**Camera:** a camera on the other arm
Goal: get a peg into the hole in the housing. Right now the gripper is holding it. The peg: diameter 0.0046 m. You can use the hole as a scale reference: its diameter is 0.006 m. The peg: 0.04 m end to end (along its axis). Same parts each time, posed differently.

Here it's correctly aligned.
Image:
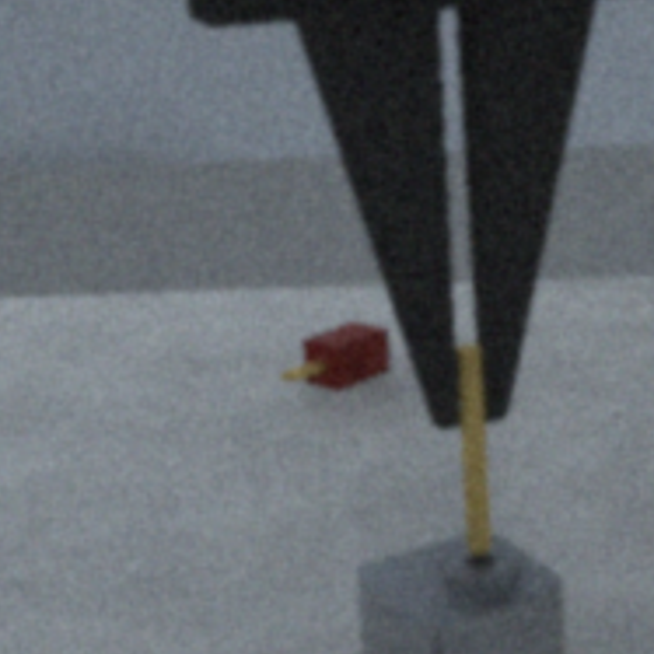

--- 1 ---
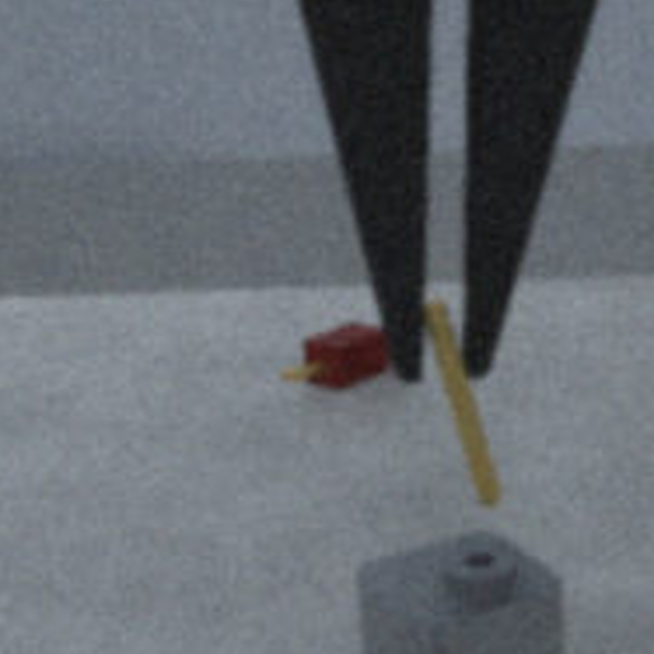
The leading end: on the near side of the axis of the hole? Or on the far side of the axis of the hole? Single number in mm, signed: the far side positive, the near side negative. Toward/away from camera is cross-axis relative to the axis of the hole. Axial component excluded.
-1.0

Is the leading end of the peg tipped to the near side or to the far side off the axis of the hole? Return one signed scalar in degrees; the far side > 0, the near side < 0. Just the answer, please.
+2
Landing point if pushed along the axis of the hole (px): (495, 561)

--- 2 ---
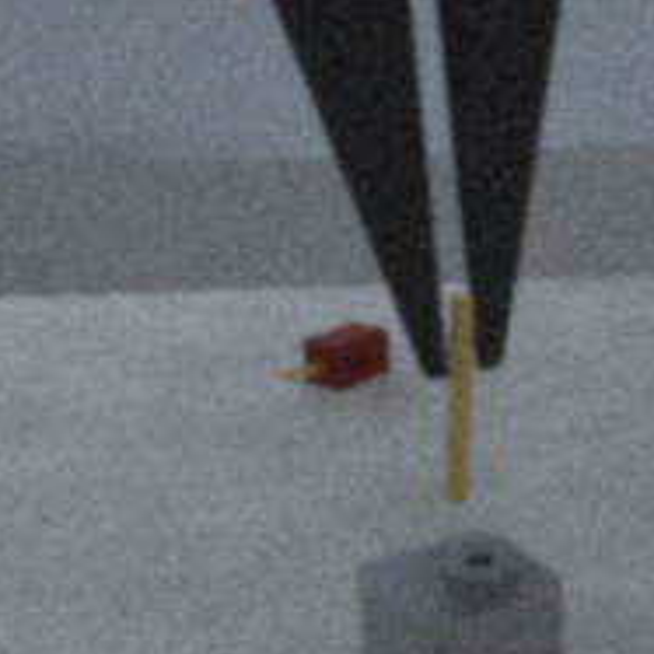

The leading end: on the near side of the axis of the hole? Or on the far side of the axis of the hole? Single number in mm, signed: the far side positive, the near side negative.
+9.0

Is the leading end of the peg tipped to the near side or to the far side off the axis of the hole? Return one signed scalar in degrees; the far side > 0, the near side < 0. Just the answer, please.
-1
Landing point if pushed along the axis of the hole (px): (458, 541)

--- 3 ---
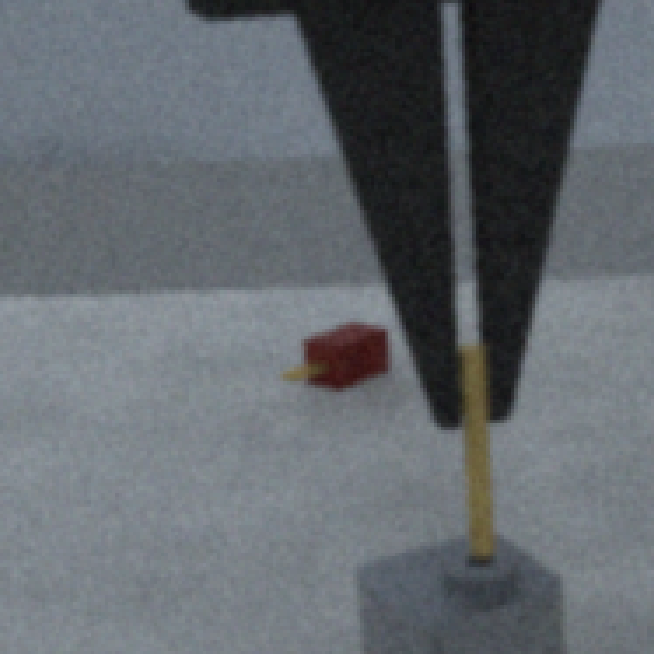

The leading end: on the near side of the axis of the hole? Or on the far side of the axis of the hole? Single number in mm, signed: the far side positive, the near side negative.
-4.3

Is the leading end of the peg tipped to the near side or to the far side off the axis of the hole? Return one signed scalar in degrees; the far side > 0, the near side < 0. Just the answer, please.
0
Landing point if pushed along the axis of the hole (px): (483, 570)
